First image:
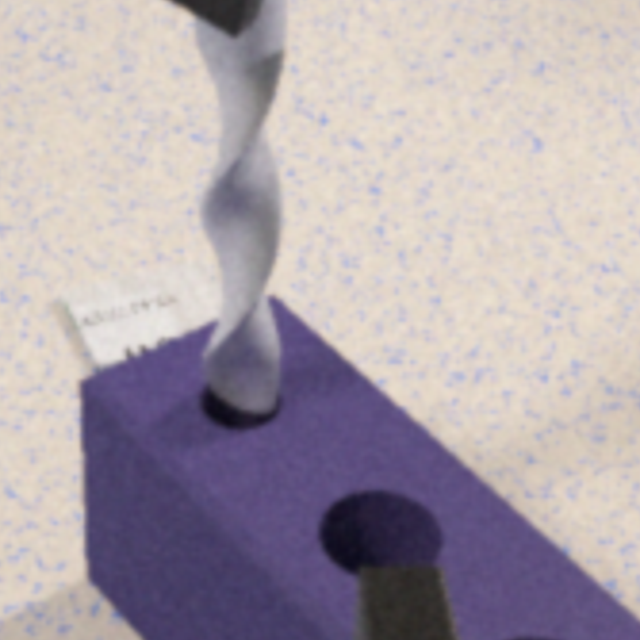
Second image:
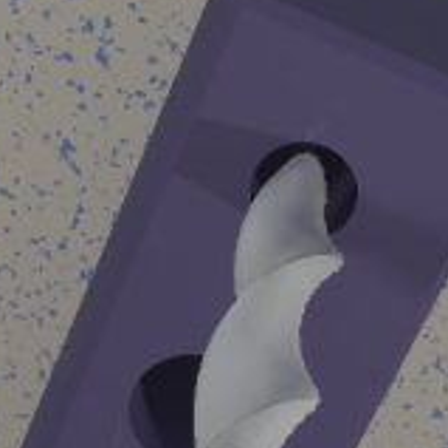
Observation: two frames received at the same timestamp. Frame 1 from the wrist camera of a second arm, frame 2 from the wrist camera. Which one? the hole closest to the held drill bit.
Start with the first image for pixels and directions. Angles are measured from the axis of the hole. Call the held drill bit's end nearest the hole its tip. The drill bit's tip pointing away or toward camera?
away
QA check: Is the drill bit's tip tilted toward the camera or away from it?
The tip is tilted 2.8° away from the camera.
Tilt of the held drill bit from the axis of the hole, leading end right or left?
Right
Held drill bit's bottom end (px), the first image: (241, 393)
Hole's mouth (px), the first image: (240, 401)
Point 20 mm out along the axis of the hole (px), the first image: (245, 302)
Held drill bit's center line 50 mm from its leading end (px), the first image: (240, 135)
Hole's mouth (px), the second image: (303, 192)
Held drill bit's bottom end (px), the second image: (302, 199)
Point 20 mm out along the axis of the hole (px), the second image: (297, 267)
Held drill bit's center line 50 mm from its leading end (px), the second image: (253, 415)
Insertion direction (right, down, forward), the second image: [0.02, -0.52, 0.85]
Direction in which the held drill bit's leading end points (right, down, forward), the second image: [0.08, -0.51, 0.85]
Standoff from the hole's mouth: 1.8 mm
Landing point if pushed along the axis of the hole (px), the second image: (302, 193)
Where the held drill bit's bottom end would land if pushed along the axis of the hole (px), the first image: (240, 402)
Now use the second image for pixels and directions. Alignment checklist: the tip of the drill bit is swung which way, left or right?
right
